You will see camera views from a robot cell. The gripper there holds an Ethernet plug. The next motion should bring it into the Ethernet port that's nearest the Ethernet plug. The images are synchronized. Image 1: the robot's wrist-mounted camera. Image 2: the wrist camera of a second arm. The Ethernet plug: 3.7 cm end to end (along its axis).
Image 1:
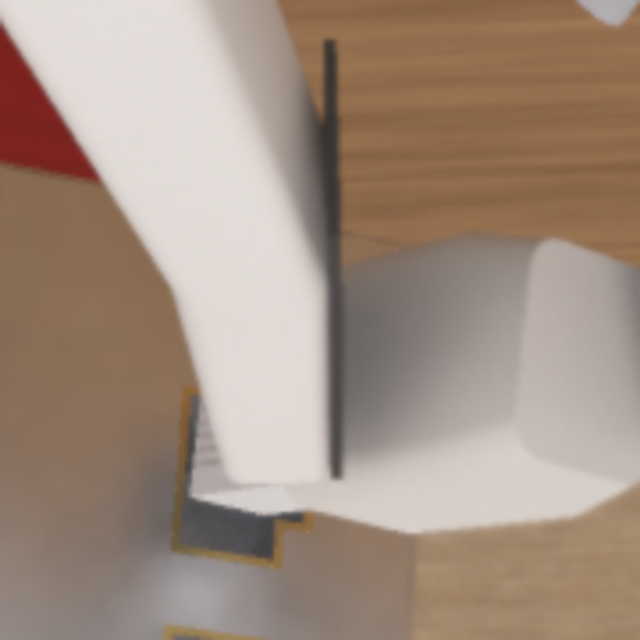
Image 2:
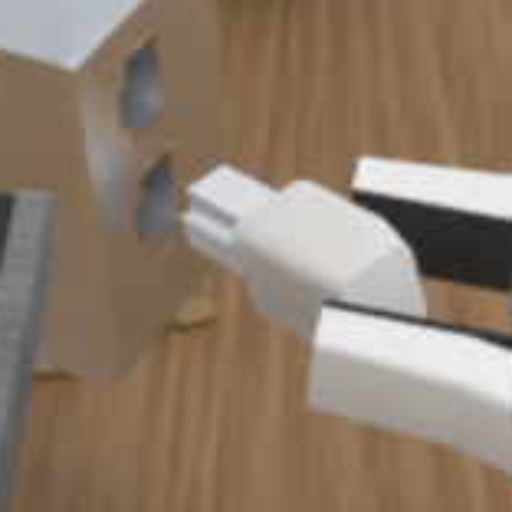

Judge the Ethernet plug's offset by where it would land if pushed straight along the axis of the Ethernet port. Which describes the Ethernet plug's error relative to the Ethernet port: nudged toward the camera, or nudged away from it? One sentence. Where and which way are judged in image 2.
It's nudged away from the camera.
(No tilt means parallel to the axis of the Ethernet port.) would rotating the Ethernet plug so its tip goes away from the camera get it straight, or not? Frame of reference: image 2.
no
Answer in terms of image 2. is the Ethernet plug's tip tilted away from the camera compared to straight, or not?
yes
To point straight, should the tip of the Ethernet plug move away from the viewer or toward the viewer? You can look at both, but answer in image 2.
toward
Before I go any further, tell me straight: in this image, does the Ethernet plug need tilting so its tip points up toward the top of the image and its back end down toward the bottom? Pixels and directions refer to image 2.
No
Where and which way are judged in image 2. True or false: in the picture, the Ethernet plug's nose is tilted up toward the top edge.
True
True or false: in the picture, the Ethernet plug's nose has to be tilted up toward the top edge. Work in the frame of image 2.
False
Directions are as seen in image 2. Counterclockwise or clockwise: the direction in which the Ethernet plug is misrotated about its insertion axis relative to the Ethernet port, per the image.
counterclockwise
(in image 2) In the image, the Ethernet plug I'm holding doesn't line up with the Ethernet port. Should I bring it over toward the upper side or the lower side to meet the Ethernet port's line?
lower
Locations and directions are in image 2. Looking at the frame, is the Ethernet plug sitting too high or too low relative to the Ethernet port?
Too high
